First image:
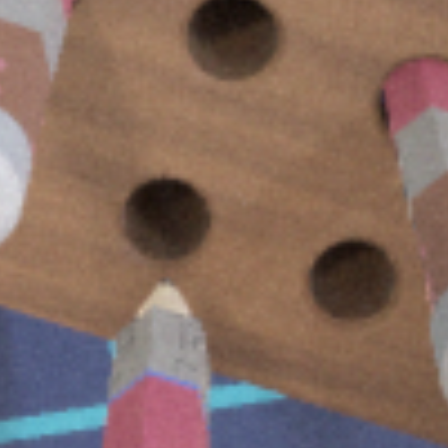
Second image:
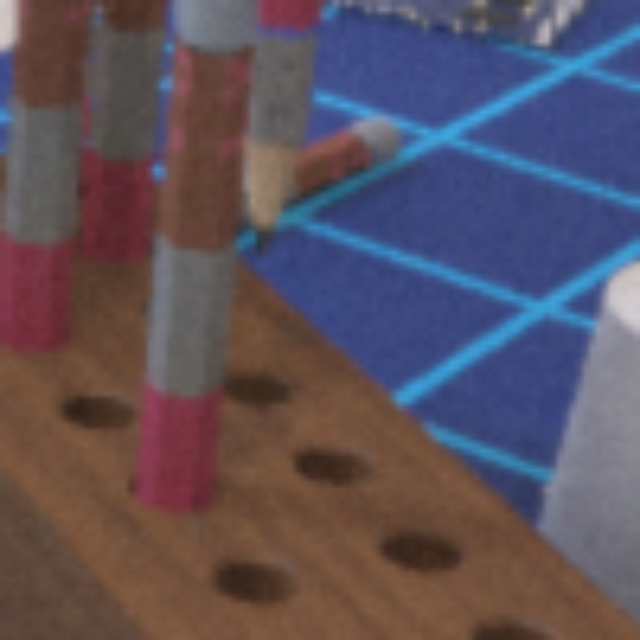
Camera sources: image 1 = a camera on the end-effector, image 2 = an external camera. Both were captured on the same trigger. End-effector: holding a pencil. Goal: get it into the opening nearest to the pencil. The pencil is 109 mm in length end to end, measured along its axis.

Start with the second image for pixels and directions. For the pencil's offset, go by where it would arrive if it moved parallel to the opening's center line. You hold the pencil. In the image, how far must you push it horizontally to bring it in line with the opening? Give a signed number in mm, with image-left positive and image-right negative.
-0.9 mm

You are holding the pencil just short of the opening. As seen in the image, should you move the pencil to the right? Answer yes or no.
Yes

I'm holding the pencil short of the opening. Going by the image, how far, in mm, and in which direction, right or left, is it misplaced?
0.9 mm, left
